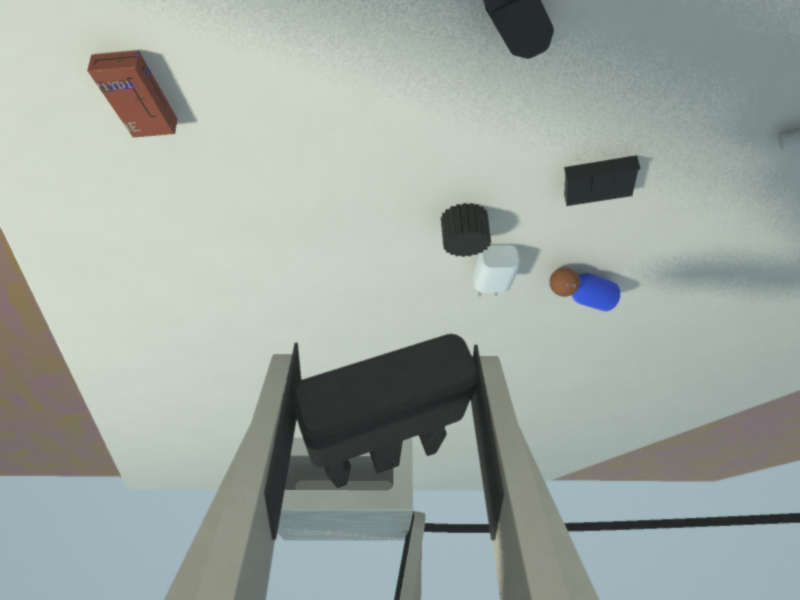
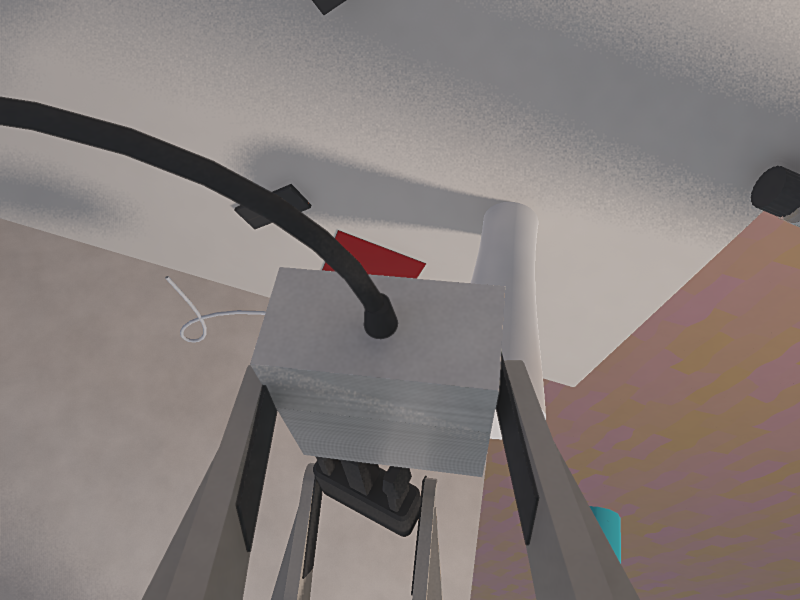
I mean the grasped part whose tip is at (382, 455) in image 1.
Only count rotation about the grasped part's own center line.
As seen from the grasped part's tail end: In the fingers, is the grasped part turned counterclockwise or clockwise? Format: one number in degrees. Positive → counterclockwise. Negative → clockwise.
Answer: +19.8

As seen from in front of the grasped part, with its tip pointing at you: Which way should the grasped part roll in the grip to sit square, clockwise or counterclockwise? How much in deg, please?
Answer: counterclockwise, 19.8 deg

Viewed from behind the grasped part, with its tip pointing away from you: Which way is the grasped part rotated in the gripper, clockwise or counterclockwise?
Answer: counterclockwise
